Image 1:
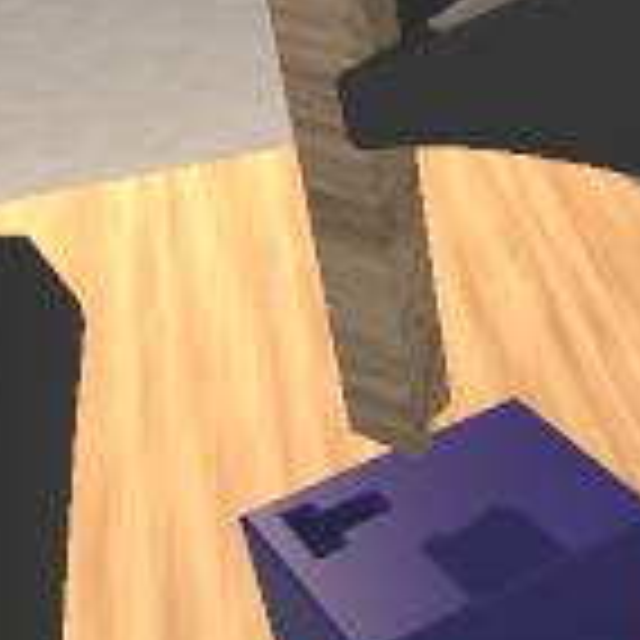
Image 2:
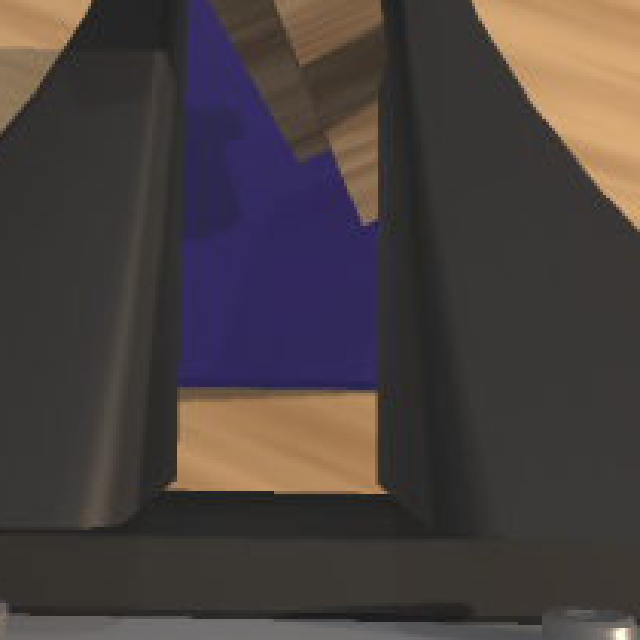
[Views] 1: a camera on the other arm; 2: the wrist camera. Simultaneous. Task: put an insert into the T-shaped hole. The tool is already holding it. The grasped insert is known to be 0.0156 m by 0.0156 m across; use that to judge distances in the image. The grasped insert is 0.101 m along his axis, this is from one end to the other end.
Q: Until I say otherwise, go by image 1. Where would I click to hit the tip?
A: [411, 424]
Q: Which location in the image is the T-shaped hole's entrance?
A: [341, 517]
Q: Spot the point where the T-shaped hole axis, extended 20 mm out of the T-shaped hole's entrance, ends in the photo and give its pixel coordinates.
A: [318, 423]
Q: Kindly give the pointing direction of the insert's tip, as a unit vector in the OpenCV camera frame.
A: [0.05, 0.79, 0.61]
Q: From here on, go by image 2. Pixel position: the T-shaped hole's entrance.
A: [351, 66]
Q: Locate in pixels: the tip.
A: [361, 162]
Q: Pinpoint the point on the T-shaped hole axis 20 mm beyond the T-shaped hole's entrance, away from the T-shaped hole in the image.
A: [360, 24]
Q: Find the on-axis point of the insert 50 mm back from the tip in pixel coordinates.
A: [328, 51]
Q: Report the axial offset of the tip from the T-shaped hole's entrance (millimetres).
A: 12 mm
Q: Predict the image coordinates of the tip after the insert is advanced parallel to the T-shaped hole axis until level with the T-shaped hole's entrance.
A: [355, 179]
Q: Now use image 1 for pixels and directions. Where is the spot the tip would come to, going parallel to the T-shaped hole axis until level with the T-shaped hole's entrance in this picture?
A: [423, 479]
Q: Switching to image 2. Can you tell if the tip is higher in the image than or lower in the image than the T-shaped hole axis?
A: Lower
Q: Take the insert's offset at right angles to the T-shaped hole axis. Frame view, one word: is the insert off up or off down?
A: down
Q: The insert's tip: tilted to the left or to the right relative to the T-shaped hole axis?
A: Right
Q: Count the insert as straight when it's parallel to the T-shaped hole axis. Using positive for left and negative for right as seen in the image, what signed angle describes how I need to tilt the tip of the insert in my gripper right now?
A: 8°
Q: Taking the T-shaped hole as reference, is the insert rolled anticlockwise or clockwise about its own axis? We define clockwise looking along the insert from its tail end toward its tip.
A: Anticlockwise
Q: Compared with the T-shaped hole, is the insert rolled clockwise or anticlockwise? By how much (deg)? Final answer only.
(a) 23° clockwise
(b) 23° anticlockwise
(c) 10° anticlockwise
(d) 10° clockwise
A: b
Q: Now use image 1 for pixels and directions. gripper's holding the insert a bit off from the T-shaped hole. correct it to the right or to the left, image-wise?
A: to the left
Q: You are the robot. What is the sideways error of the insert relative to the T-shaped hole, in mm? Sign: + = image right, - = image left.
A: +16 mm
